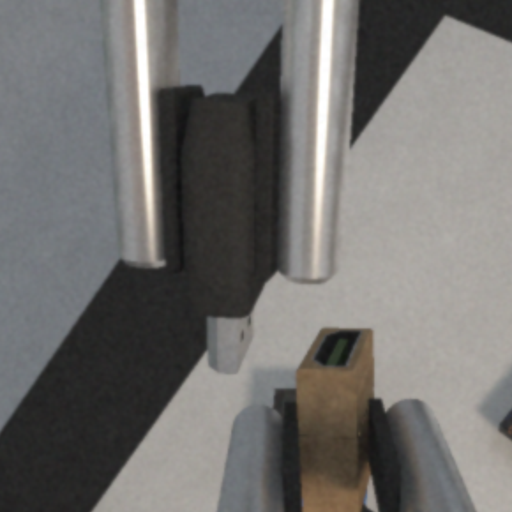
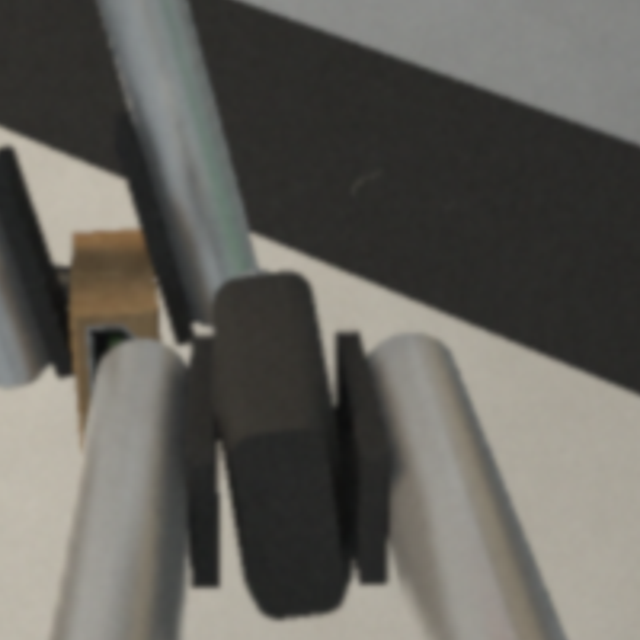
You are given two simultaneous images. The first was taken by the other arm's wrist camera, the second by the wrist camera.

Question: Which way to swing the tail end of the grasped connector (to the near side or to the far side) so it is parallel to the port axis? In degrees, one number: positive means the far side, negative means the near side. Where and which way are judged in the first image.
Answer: 2
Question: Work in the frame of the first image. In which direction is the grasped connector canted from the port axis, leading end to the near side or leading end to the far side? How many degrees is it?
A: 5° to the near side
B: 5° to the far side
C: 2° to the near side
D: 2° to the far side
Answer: D
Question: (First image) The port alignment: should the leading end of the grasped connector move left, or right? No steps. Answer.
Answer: Right
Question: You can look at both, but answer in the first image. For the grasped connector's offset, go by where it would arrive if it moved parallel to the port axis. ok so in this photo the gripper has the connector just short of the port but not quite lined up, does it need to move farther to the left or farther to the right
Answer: farther to the right
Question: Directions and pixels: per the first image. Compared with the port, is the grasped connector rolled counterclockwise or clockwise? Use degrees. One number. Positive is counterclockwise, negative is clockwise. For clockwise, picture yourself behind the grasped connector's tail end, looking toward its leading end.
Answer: 7
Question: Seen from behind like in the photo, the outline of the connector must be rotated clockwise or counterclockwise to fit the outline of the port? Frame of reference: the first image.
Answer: clockwise
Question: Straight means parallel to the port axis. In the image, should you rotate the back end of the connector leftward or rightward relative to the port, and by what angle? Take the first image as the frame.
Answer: Leftward, 5°
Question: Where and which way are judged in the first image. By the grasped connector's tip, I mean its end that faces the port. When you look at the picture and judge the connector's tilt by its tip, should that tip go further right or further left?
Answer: The tip should go further right.
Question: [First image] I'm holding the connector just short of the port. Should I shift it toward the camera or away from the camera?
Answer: I should shift it away from the camera.
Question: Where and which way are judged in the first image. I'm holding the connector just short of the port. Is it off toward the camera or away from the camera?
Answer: It's off toward the camera.
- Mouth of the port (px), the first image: (336, 347)
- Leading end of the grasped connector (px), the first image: (230, 354)
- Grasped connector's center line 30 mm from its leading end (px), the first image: (229, 136)
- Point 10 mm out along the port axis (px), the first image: (334, 281)
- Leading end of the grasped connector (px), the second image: (271, 337)
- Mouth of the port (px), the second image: (120, 396)
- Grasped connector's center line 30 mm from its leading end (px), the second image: (286, 495)
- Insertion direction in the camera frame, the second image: [-0.08, -0.39, 0.92]
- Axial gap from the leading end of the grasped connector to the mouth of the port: 0.4 mm
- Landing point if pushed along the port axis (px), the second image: (270, 335)
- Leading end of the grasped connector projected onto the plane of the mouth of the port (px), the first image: (230, 357)
